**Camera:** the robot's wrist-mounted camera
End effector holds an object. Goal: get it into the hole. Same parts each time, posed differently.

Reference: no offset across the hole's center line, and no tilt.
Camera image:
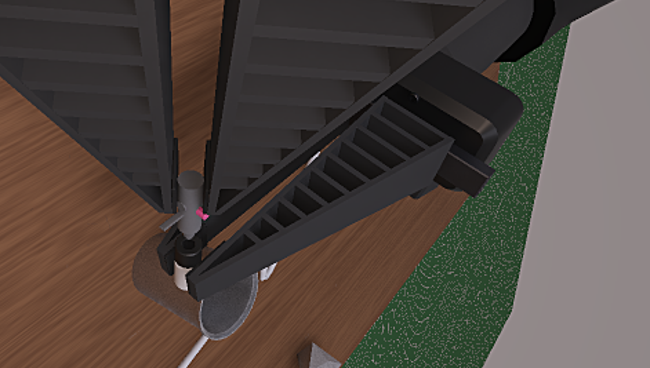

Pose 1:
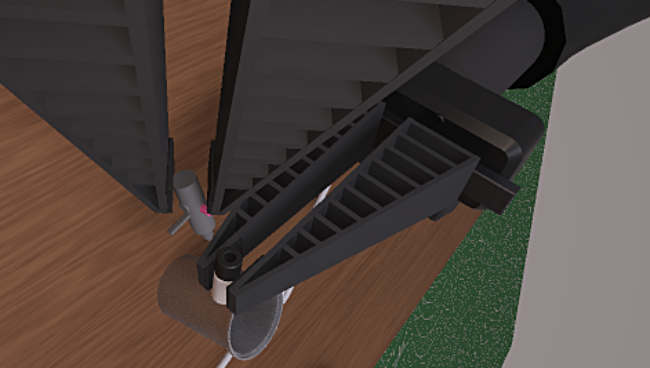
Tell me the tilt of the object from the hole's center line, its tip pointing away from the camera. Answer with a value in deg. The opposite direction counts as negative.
3
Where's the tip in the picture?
(209, 238)
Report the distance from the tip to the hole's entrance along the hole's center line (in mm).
9.5 mm

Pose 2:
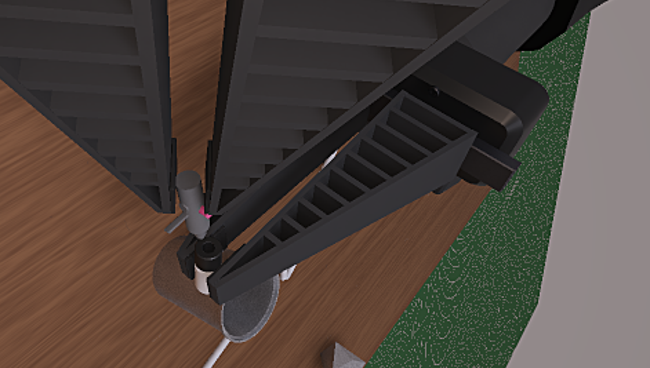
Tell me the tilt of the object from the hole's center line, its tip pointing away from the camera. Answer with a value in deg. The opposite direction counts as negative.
0
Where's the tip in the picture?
(201, 237)
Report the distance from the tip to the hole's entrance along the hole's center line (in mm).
2.7 mm
